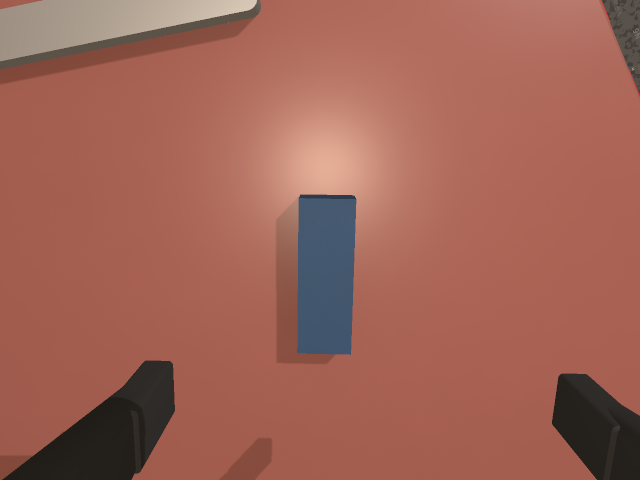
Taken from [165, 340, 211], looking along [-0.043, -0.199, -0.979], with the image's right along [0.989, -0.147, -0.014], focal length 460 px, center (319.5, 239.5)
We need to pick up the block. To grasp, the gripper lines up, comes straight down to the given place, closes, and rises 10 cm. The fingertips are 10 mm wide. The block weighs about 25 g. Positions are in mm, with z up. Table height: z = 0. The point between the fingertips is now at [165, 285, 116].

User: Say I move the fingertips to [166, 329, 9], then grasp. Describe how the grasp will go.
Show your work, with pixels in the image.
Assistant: Open fingertips: [233, 165] and [429, 171]
Their height above the table: 9 mm
Way in: clear.
Between the pads: nothing. They close 7 mm to the side of it.
Answer: The fingers miss it, and close on air.
